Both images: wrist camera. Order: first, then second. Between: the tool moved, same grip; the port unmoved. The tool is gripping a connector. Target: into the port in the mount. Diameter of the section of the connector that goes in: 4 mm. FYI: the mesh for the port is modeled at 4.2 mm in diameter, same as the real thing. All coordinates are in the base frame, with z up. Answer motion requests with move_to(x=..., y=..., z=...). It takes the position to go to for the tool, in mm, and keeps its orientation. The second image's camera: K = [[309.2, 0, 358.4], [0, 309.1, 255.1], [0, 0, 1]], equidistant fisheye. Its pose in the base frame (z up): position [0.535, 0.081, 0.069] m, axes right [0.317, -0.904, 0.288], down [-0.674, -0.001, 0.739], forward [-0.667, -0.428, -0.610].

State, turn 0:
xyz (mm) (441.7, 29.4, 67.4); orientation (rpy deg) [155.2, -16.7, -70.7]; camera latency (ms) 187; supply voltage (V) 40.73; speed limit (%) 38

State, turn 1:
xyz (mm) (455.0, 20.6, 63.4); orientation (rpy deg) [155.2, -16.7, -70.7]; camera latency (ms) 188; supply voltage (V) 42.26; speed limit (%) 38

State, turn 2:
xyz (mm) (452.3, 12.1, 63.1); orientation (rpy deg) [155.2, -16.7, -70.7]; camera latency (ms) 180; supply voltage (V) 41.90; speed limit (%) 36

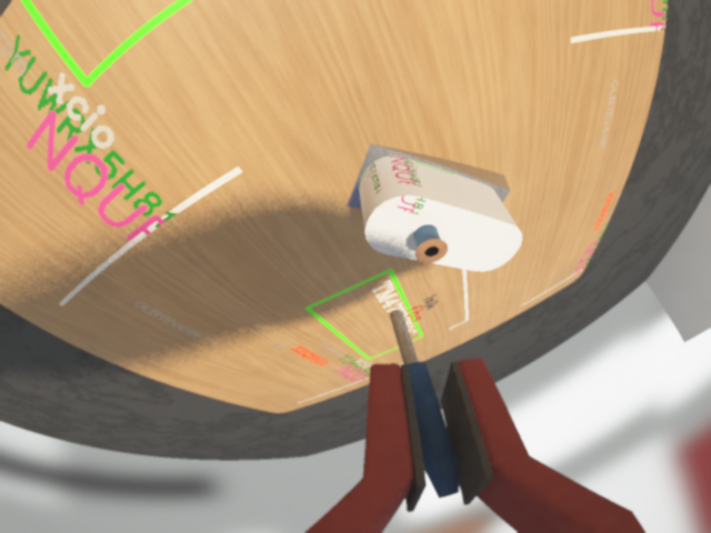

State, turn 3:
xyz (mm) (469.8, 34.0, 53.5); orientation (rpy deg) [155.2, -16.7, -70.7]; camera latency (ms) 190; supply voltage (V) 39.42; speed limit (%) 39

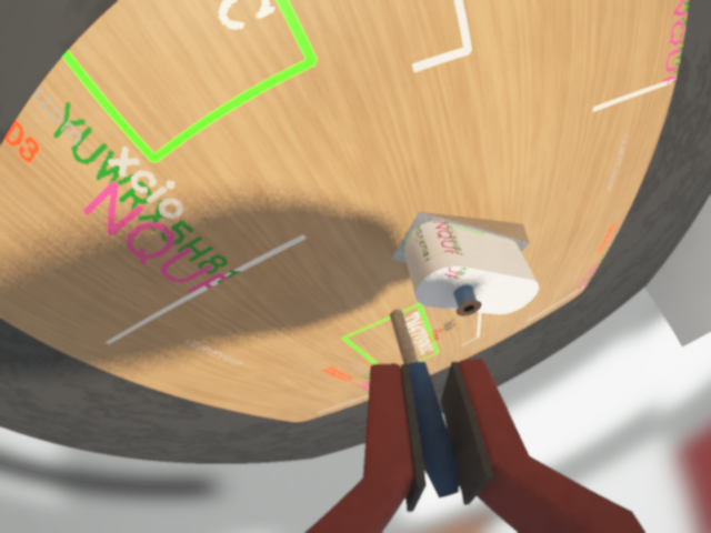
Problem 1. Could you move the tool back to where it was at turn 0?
move_to(x=441.7, y=29.4, z=67.4)
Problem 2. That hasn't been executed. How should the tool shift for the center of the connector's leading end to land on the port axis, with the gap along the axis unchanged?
move_to(x=470.7, y=6.8, z=59.8)
